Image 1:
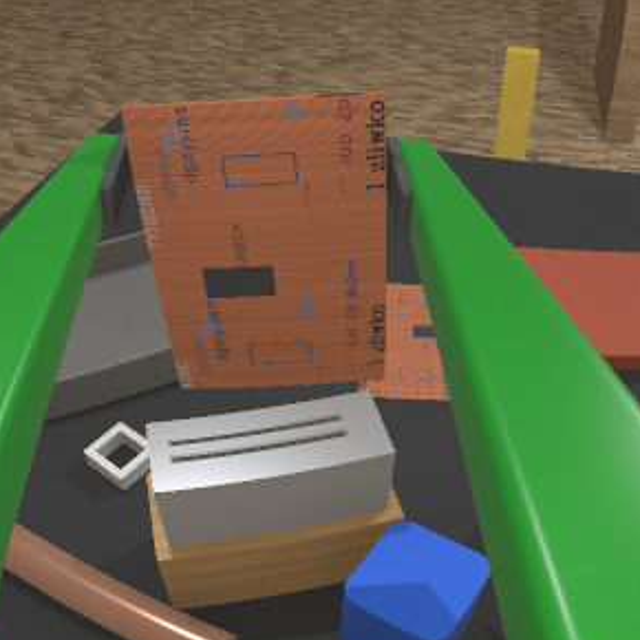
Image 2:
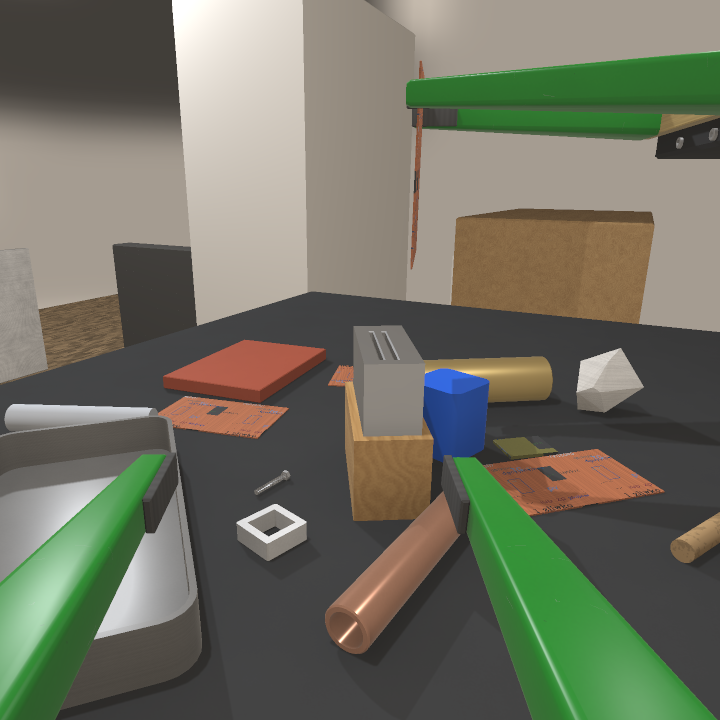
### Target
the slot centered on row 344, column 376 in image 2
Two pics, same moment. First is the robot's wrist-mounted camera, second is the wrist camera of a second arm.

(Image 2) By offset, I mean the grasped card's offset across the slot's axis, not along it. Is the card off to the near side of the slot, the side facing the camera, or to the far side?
far
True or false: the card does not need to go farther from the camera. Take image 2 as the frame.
True
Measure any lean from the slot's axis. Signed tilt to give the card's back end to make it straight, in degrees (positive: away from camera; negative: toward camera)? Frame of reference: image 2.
+3°
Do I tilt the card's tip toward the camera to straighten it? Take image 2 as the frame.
Yes.
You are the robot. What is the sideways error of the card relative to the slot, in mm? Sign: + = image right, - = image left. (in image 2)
+18 mm
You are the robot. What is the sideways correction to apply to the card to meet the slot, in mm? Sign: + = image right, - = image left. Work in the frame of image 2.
-18 mm
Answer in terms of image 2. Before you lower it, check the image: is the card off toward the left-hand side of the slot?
No
